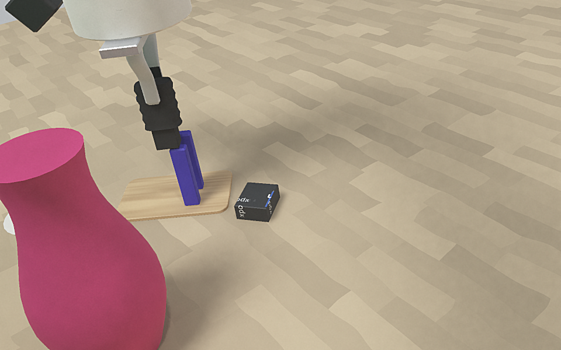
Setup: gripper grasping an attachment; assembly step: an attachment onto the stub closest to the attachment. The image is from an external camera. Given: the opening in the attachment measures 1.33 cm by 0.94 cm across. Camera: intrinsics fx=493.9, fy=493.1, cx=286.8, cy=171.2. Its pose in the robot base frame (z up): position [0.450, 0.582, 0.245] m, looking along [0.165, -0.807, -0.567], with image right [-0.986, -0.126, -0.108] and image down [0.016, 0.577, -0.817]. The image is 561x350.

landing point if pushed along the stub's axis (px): (169, 146)
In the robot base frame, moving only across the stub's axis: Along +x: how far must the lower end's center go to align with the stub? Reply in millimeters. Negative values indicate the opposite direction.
-7
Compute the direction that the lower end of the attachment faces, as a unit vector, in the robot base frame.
[-0.01, 0.06, -1.00]
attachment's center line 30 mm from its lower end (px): (159, 108)
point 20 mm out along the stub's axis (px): (171, 123)
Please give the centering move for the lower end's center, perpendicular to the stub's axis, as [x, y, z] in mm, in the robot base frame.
[-6.5, 0.6, 0.0]
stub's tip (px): (177, 146)
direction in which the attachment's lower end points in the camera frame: [0.11, 0.85, 0.51]
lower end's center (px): (169, 145)
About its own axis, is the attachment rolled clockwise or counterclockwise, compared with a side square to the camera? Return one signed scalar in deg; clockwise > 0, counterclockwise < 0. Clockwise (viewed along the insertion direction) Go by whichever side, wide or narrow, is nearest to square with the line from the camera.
16
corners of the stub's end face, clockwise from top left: (171, 145), (184, 143), (183, 148), (170, 149)
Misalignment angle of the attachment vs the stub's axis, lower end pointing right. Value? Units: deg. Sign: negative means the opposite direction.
-1
